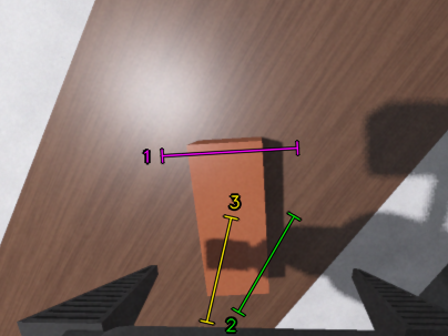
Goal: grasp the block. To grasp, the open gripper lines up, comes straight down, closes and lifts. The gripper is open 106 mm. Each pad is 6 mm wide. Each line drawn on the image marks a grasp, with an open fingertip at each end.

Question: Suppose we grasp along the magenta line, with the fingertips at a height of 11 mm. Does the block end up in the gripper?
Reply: Yes.
